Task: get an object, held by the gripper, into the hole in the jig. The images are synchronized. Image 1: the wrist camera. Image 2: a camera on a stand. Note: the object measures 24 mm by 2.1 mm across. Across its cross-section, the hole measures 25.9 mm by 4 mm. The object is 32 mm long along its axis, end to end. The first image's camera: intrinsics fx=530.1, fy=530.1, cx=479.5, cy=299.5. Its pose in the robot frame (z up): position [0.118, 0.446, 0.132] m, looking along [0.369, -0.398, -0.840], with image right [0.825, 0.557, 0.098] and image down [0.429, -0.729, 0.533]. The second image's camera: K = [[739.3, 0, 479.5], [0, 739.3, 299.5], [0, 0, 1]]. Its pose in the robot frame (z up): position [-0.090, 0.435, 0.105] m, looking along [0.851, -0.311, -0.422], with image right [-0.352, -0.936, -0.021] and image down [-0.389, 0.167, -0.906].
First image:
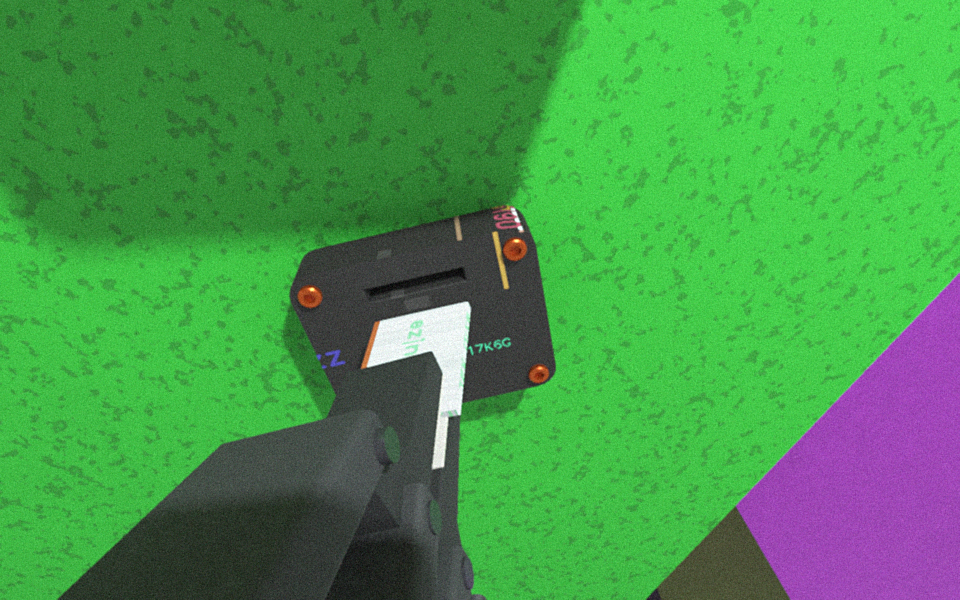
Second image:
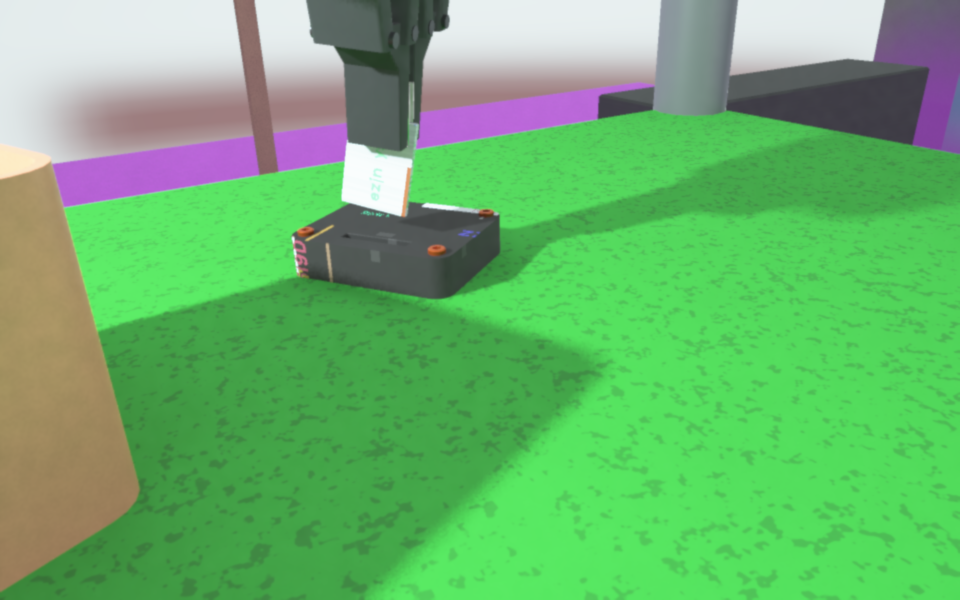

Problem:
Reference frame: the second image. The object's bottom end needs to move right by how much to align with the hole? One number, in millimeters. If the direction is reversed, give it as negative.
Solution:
-0.4
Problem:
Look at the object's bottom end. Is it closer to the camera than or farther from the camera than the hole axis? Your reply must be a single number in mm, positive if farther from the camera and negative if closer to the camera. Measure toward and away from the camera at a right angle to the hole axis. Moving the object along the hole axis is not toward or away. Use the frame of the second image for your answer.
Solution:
2.5
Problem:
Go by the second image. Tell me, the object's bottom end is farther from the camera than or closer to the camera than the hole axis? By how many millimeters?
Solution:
farther, 2.5 mm
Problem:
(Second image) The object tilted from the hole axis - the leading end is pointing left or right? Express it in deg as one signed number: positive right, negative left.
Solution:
-11
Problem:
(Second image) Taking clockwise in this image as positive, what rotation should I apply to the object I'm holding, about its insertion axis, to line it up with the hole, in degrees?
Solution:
+6°
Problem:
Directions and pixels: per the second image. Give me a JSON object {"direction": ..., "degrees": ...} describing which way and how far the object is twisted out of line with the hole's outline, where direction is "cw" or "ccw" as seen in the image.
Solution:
{"direction": "ccw", "degrees": 6}
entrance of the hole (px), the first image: [415, 285]
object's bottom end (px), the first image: [422, 314]
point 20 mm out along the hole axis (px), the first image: [415, 331]
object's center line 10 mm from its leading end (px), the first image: [416, 343]
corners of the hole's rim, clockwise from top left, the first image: [363, 290], [463, 267], [466, 280], [368, 303]
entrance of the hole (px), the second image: [375, 239]
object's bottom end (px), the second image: [374, 208]
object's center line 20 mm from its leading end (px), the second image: [380, 152]
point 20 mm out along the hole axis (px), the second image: [371, 184]
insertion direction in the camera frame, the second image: [0.02, 0.91, 0.42]
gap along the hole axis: 10.6 mm
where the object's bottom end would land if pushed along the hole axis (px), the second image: [376, 236]
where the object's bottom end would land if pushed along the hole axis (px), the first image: [421, 292]
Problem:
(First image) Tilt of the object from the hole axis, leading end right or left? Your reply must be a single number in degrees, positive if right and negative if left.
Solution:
8
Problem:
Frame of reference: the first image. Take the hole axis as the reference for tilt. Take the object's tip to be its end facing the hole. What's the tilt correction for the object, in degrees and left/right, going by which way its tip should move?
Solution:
8° left
